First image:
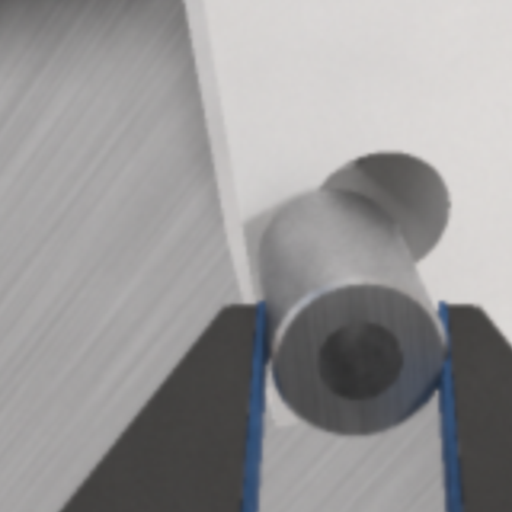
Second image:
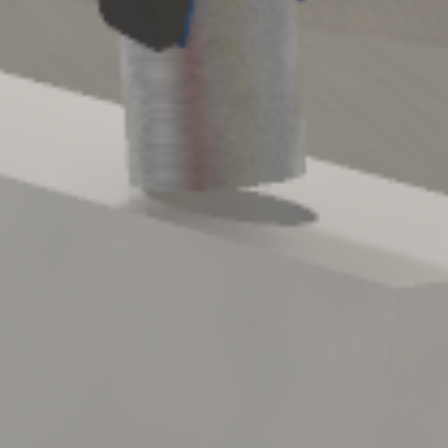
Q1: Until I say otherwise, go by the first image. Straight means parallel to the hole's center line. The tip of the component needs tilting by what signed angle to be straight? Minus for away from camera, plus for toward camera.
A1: +13°
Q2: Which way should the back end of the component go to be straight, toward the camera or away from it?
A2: Away from the camera, by 13°.
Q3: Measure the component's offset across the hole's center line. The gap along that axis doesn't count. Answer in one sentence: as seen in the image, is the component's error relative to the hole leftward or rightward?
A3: Its error is leftward.
